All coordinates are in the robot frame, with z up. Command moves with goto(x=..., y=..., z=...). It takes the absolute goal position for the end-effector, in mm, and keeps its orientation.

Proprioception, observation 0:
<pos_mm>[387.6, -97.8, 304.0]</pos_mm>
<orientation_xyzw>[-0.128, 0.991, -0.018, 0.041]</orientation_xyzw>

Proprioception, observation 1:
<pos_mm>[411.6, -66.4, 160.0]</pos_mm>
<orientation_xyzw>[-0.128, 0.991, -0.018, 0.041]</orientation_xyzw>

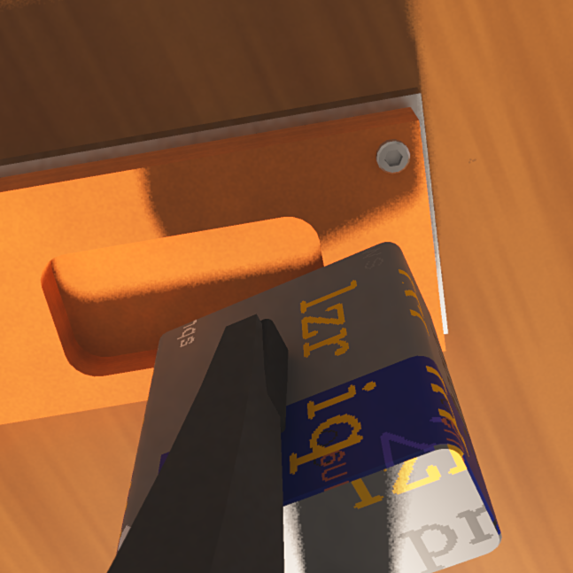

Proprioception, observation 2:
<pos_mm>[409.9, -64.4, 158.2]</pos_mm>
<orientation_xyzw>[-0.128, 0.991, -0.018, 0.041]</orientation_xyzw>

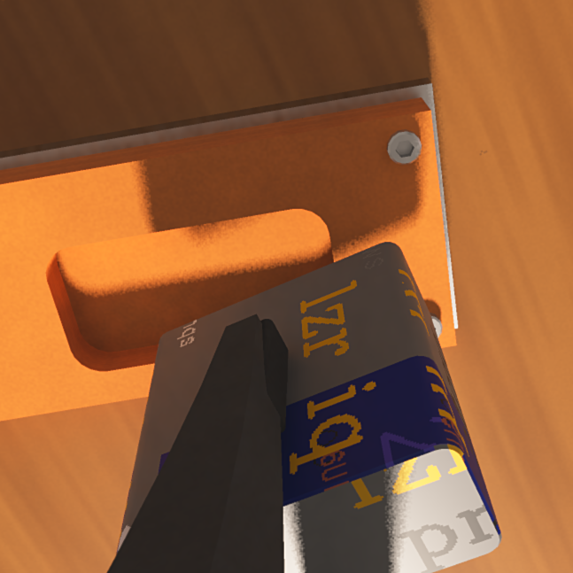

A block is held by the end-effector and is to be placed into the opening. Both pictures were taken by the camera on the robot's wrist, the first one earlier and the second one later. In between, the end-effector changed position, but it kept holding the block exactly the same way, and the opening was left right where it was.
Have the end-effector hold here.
goto(x=409.9, y=-64.4, z=158.2)
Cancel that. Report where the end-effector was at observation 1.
[411.6, -66.4, 160.0]
